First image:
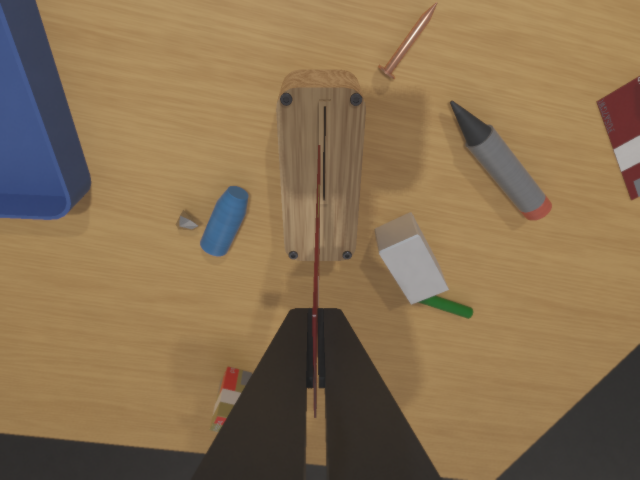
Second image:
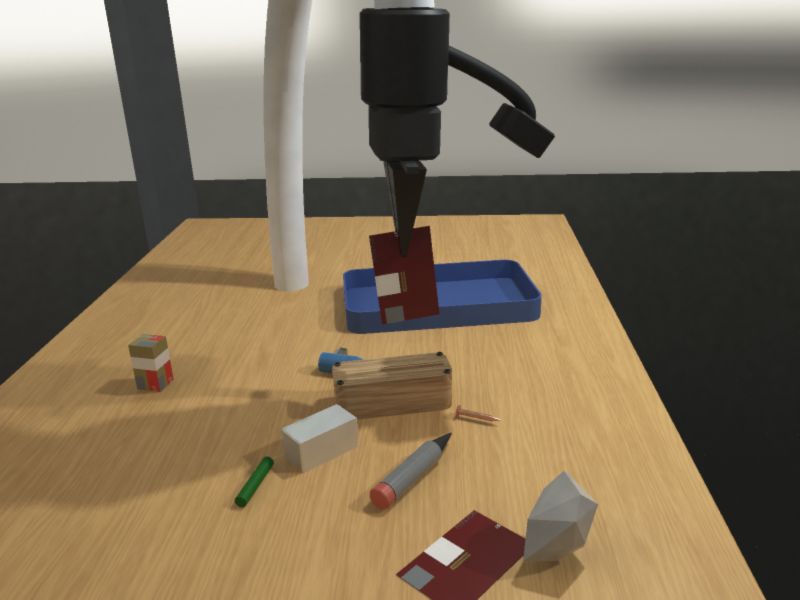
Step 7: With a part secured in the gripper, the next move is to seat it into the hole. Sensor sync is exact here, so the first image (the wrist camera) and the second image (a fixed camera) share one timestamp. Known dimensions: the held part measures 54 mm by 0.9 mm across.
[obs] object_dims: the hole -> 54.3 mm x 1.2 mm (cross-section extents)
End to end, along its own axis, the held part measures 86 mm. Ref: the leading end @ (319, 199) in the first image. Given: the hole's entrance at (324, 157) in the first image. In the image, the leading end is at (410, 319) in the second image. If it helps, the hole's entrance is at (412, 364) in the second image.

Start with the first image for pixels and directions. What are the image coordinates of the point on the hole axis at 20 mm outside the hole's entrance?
(324, 173)
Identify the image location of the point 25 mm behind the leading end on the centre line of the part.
(318, 235)
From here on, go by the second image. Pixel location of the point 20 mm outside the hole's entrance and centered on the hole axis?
(412, 345)
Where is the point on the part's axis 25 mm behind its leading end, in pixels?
(407, 294)
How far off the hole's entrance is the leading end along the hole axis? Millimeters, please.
45.2 mm
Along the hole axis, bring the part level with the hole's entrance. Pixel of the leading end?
(412, 362)
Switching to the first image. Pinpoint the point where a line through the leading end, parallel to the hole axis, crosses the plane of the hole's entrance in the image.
(318, 157)
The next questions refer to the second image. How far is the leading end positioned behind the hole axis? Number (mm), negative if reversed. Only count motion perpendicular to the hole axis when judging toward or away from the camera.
2.9
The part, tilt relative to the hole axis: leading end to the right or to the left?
Right
